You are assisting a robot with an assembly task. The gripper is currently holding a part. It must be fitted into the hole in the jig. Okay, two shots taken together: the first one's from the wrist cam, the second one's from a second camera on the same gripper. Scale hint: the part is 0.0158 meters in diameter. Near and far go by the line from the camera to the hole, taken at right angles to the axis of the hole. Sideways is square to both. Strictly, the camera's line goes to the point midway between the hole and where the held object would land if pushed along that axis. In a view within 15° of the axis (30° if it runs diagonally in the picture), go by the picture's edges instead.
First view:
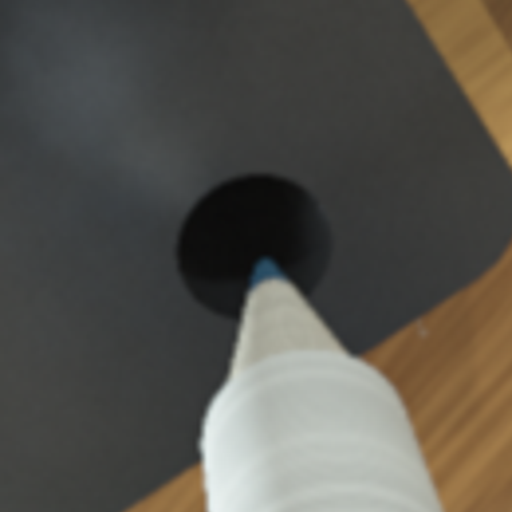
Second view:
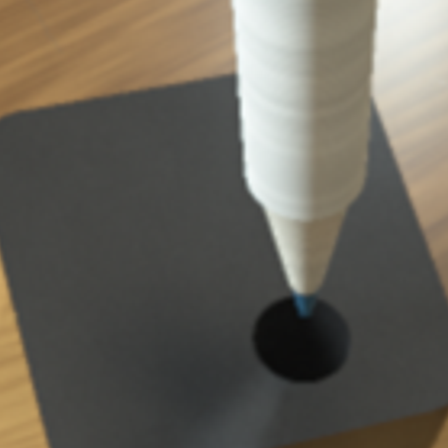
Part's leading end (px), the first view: (265, 267)
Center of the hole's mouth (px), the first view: (254, 248)
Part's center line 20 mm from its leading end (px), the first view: (285, 354)
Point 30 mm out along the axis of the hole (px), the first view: (318, 371)
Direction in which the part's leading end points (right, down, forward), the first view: [0.03, -0.38, 0.92]
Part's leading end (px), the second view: (306, 311)
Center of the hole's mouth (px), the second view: (301, 338)
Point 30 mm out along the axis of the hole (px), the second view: (322, 237)
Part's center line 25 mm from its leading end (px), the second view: (306, 217)
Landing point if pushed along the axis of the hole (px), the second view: (301, 334)
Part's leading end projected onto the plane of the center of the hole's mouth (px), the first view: (251, 241)

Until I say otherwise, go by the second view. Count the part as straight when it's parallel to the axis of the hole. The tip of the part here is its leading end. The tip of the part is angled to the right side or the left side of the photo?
It is angled to the right side.

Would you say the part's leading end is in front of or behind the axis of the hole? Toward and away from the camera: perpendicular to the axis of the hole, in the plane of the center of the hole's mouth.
Behind

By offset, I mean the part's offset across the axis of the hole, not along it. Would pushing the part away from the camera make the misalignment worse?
Yes
